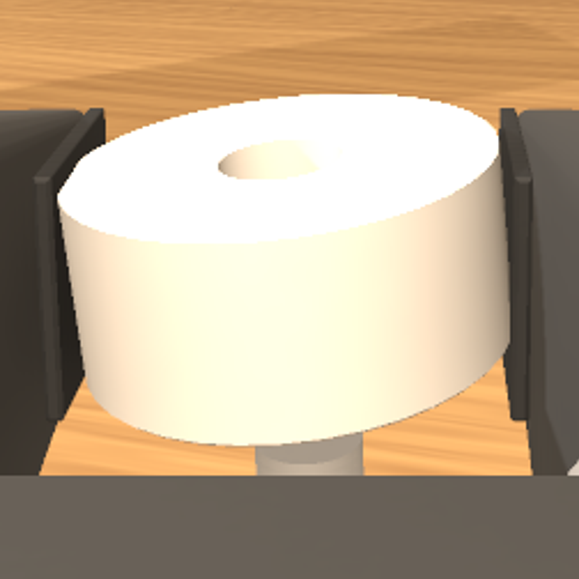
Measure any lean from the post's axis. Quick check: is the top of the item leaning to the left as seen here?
Yes.

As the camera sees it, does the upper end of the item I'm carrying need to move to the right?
Yes
